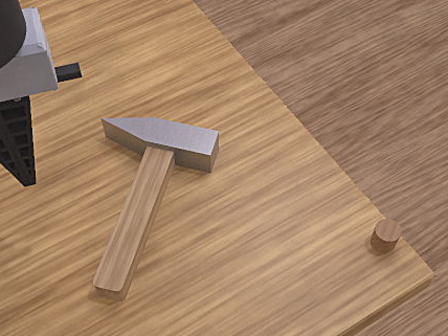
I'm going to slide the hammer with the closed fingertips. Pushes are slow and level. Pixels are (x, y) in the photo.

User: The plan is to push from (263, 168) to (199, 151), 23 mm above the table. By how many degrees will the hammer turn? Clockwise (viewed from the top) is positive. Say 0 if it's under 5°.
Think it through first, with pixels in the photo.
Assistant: In the photo, it goes mostly left.
The center of mass is at (167, 148). Projected to the push's height, it's at (166, 142).
The push's line passes through the center of mass.
Pushing left, through the center of mass, slides it with almost no turn.
Answer: 0
